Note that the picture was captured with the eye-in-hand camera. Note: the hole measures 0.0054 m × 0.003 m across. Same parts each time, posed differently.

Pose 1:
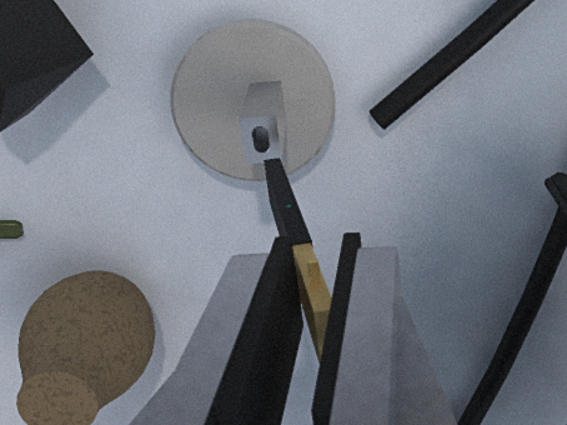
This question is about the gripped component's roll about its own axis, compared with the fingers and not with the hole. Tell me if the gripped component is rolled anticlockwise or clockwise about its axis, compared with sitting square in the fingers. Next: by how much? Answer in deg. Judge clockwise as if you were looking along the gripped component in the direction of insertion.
Anticlockwise, 1°

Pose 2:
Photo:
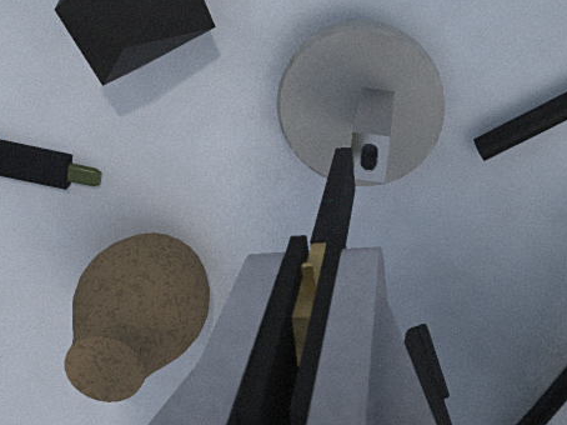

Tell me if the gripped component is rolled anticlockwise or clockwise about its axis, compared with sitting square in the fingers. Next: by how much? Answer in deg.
0°

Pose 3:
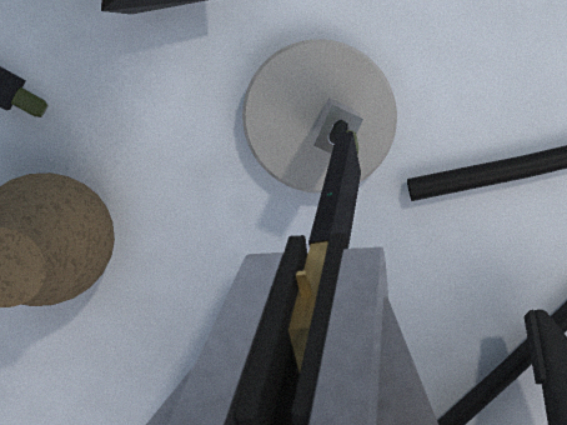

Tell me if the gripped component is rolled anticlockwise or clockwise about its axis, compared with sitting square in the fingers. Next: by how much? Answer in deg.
Anticlockwise, 6°

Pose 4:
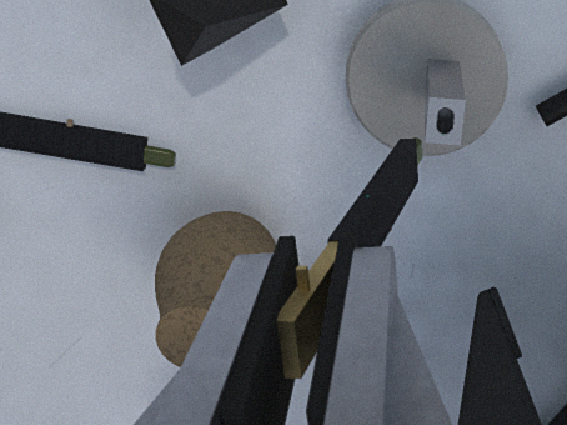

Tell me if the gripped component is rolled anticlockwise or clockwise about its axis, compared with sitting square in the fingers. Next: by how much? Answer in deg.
0°

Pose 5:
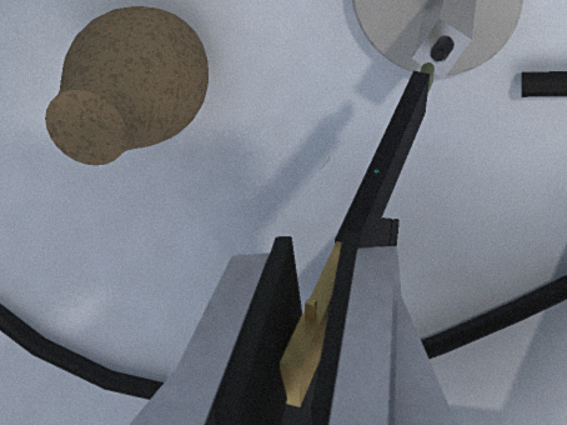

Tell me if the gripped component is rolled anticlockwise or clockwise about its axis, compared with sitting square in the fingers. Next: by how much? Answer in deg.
Clockwise, 9°

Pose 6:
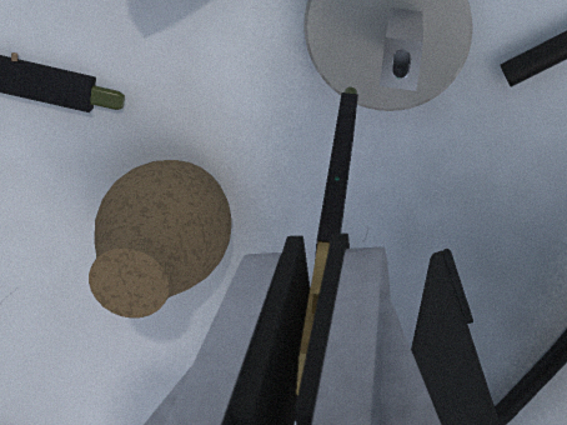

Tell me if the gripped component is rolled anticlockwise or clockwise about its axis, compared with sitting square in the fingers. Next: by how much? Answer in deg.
Clockwise, 11°

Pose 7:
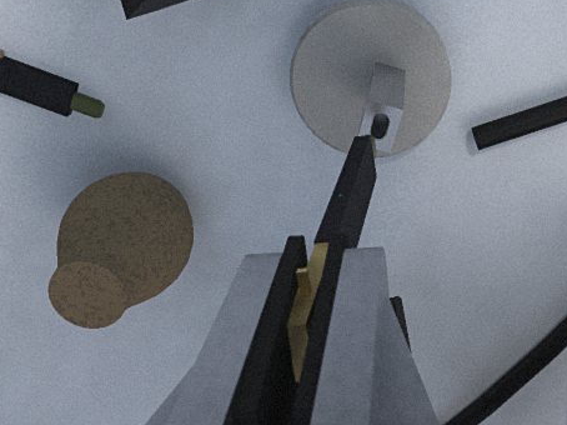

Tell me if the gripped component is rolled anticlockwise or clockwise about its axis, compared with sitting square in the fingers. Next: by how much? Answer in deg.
Anticlockwise, 4°

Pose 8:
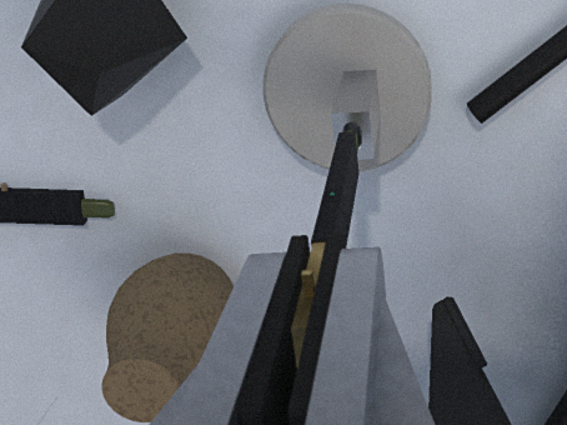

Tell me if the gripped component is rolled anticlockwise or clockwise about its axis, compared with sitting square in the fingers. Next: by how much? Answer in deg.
0°
